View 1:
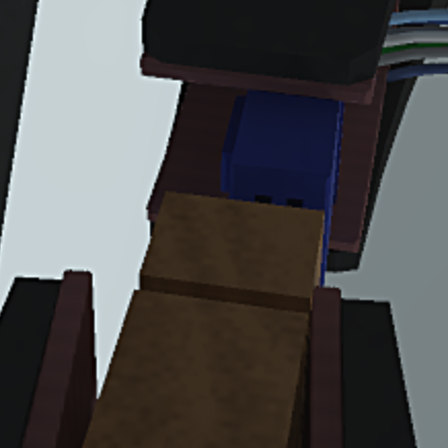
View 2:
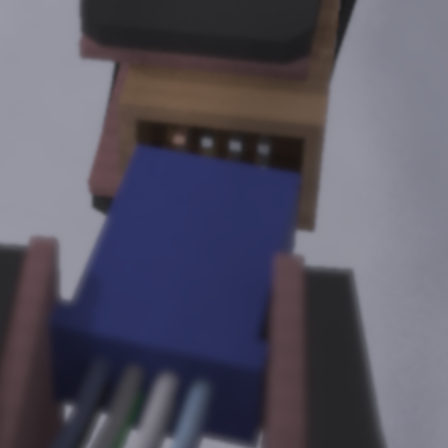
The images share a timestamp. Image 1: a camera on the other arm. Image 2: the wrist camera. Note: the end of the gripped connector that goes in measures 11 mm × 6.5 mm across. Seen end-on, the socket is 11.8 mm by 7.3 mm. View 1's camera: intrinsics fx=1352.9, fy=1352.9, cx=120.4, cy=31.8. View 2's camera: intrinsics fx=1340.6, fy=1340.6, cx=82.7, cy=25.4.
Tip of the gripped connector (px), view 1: (276, 242)
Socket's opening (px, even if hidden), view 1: (241, 289)
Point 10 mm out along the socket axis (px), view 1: (263, 193)
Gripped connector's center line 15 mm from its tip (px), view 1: (294, 129)
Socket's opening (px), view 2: (217, 168)
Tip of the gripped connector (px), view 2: (217, 192)
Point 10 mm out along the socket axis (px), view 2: (197, 267)
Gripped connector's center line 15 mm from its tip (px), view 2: (160, 362)
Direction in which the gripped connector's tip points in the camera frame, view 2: [0.30, -0.57, 0.77]
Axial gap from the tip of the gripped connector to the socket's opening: 0.44 cm
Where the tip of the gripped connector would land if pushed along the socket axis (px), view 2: (225, 151)
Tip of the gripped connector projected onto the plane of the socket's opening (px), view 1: (267, 287)
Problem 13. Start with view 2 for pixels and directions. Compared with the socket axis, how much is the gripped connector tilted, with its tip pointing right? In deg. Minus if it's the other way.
5
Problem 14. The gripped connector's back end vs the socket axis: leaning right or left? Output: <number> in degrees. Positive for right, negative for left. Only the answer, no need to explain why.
-5
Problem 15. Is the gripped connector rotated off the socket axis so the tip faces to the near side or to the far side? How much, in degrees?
Near side, 3°
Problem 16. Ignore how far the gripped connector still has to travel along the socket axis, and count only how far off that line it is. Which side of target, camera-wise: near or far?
Near.
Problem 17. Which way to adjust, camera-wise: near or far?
Far.
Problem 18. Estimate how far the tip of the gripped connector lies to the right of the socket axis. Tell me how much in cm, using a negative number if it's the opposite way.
0.03
